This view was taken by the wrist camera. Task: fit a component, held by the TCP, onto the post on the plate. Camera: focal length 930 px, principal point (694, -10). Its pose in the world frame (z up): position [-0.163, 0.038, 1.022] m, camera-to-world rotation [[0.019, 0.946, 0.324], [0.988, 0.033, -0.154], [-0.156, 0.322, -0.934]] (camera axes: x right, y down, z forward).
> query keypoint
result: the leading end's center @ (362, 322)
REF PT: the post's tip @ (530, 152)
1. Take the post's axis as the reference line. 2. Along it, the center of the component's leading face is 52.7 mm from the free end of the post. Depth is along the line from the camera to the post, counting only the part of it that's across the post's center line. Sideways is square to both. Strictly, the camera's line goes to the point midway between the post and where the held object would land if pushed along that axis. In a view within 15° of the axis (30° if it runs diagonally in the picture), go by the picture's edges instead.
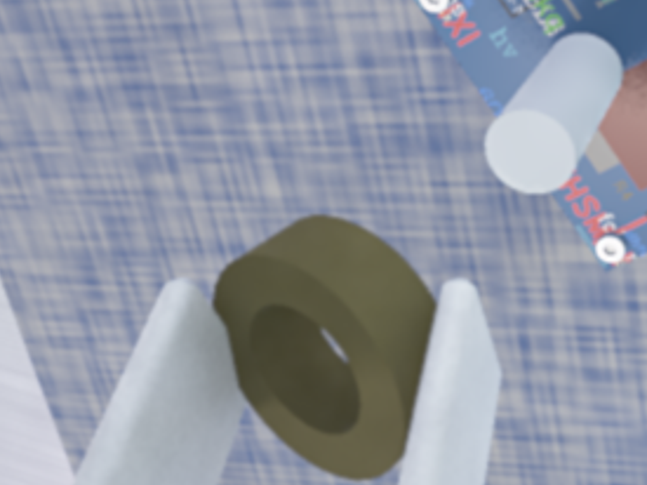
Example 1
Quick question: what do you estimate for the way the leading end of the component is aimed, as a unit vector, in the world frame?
[-0.01, 0.30, -0.95]
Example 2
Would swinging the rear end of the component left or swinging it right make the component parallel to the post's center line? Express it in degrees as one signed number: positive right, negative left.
13.9
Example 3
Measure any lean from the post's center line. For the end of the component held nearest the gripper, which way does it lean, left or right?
left
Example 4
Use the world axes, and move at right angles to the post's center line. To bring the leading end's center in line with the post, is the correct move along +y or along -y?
+y
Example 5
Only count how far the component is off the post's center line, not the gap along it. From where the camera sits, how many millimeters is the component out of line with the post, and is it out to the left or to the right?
5.5 mm, to the left
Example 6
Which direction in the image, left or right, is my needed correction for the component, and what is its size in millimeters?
Right, 5.5 mm
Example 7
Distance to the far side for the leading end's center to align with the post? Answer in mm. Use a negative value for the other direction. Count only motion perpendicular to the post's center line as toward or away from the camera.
3.1
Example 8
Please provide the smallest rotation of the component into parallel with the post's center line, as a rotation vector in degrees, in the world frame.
[-18, -1, 0]
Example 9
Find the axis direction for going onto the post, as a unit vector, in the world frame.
[0.00, 0.00, -1.00]
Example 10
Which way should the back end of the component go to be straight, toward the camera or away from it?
Toward the camera, by 10.8°.
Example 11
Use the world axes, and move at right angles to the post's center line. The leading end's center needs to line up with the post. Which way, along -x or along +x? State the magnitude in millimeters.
+x, 5.7 mm
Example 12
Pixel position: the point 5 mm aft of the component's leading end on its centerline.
(330, 348)
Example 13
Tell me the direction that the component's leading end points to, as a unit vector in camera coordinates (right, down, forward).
[0.45, -0.31, 0.84]
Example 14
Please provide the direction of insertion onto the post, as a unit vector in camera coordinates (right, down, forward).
[0.16, -0.32, 0.93]
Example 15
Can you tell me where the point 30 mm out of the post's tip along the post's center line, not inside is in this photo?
(462, 253)
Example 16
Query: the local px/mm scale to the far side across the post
4.9
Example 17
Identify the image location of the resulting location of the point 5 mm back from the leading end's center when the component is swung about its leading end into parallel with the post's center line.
(341, 351)
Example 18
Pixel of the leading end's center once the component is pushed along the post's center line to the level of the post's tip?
(512, 121)
